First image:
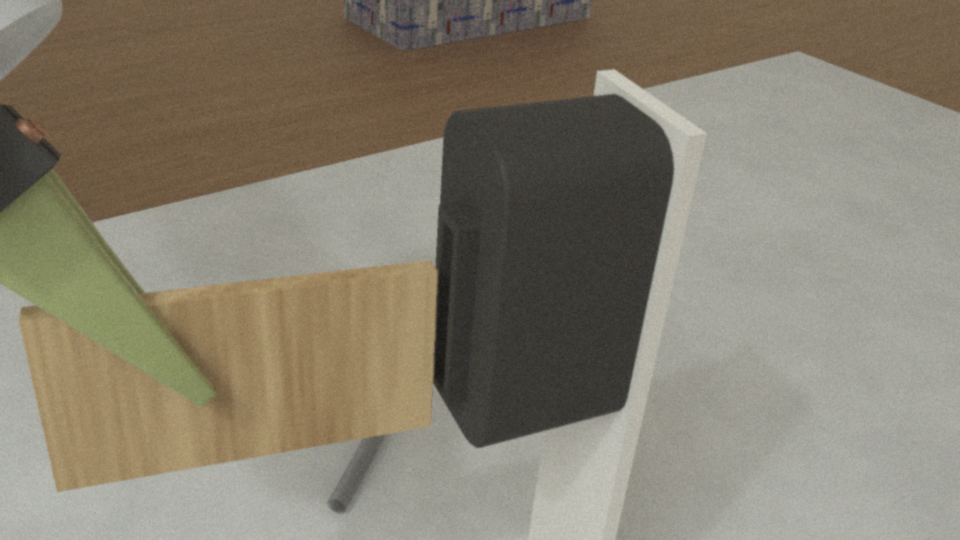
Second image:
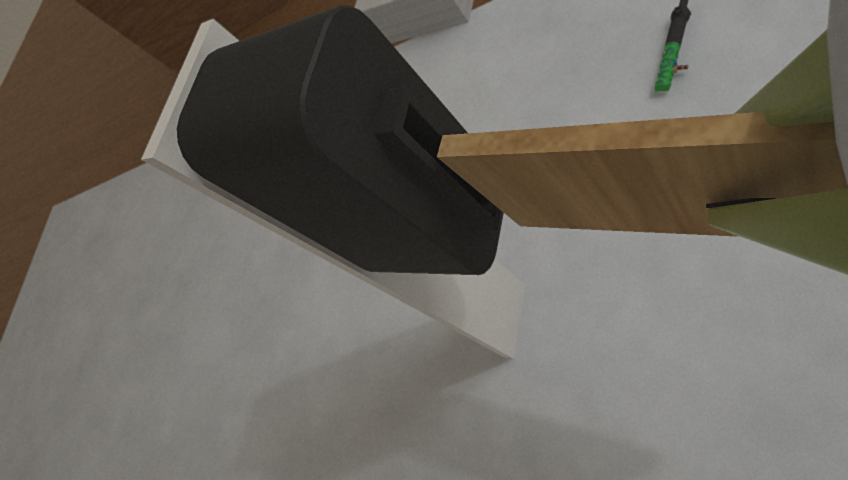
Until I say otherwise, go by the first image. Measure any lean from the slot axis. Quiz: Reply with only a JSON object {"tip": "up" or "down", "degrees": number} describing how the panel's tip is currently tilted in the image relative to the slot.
{"tip": "down", "degrees": 4}
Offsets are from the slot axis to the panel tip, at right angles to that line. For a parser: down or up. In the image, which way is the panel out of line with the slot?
down
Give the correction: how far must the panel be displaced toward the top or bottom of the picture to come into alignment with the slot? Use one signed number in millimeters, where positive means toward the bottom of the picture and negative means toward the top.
-9.1 mm
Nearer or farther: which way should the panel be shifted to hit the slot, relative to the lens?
Nearer
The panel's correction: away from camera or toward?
Toward the camera.
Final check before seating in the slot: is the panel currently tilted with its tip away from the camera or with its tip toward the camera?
It is tilted with its tip 3° toward the camera.
